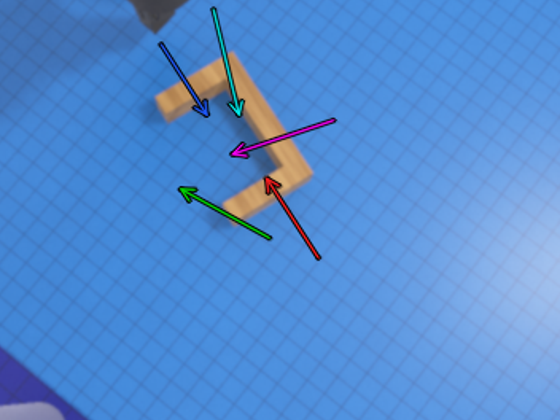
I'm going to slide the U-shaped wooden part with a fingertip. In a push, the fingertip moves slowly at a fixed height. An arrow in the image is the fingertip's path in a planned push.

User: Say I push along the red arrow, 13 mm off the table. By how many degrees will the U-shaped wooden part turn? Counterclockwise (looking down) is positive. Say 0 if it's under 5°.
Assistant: 0
